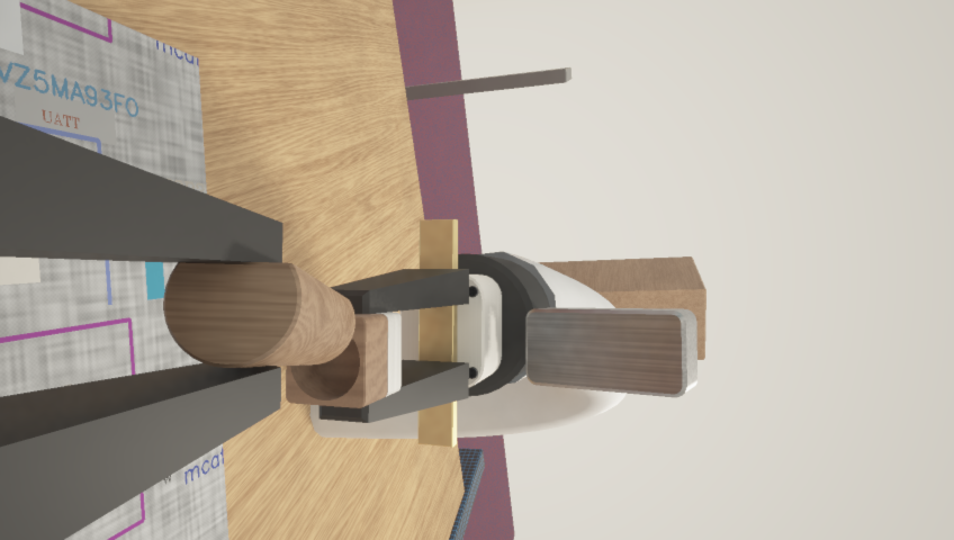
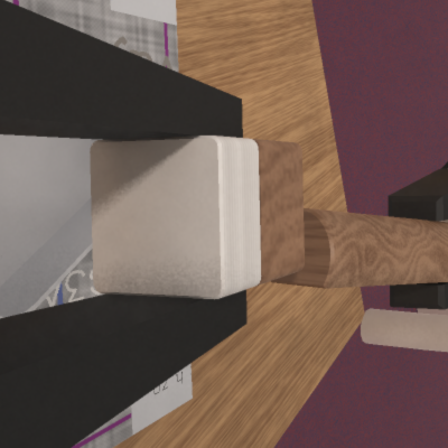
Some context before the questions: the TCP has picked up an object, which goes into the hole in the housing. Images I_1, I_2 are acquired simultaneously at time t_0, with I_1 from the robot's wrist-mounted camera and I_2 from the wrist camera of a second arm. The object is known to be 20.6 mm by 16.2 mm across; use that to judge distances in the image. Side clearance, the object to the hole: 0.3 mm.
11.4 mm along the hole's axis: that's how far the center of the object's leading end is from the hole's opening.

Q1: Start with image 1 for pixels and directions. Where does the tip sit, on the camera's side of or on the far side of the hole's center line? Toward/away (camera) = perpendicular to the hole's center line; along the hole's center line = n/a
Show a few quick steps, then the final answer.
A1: Image 1: tip at (313, 322), hole at (324, 361)
Image 2: tip at (297, 256), hole at (247, 207)
Let g be the gap along the axis, d the offset away from image 1's camera, and s the offset downward in image 1
s ≈ -10.2 mm
In image 1 it looks 0.4 mm out along the axis: 0.52 g + 0.85 d + 0.05 s = 0.4
In image 2 it looks 8.6 mm out along the axis: 0.57 g - 0.79 d + 0.24 s = 8.6
Solving: g = 11.3 mm, d = -5.8 mm
So: camera's side
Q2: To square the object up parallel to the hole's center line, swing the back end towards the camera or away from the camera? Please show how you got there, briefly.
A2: Tip at (313, 322)
50 mm back along its center line: (245, 302)
If it were straight, that would be at (146, 344)
The difference has a component of 89.2 px towards the camera
At about 5.12 px/mm, that's 89.2 / 5.12 = 17.4 mm
Its back end leans asin(17.4 / 50) = 20° that way, so its tip points away from the camera
So: away
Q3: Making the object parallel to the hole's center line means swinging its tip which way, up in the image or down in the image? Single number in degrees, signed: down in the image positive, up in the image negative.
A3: -4
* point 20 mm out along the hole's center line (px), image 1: (279, 372)
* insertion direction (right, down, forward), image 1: [0.27, 0.02, 0.96]
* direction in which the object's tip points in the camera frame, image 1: [-0.06, 0.15, 0.99]
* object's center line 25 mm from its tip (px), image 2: (376, 257)
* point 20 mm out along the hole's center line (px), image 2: (300, 201)
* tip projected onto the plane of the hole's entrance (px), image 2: (266, 265)
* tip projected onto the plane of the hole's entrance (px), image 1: (337, 319)
